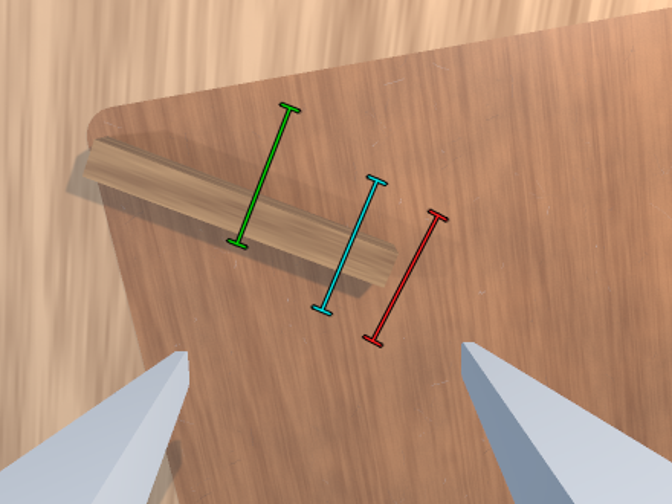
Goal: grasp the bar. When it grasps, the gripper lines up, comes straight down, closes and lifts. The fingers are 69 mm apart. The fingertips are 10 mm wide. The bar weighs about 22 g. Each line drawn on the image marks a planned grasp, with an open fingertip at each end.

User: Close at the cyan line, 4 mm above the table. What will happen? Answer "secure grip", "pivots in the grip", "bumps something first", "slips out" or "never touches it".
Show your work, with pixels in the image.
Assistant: Open fingertips: [321, 310] and [377, 180]
Way in: clear.
The fingers overlap it by 11 mm from their tips.
Width at the pads: 17 mm
Once gripped, the pads press on it head-on.
Weight: about 22 g
Center of mass: [245, 212], 51 mm horizontally from the middle of where it's gripped
The pads can hold that.
Answer: secure grip
